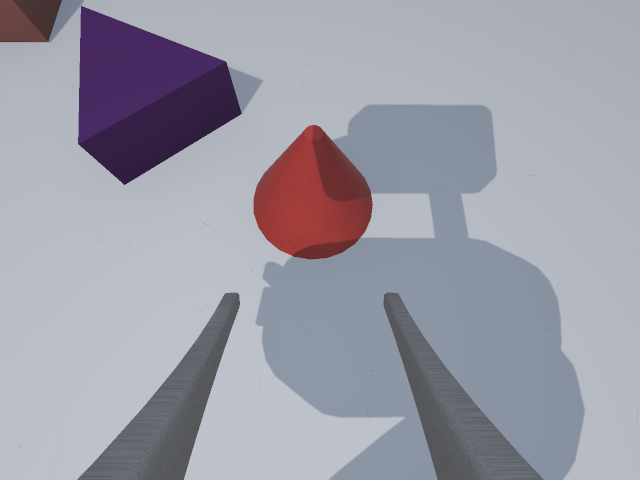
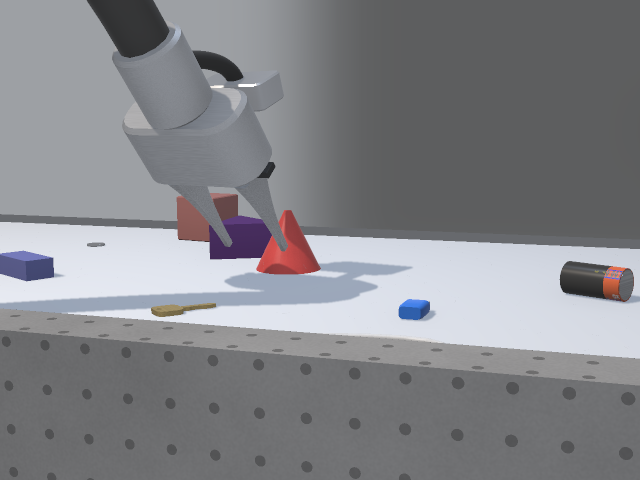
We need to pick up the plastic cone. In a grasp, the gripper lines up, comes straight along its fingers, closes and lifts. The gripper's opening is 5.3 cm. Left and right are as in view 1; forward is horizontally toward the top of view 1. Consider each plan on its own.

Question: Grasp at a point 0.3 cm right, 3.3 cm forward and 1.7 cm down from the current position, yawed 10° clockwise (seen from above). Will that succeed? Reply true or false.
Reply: false

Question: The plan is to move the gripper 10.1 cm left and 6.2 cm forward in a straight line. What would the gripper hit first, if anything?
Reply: Nothing

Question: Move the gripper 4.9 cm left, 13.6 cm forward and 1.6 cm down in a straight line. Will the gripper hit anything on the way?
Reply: Yes.

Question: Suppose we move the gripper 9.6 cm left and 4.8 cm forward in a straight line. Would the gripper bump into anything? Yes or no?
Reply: No
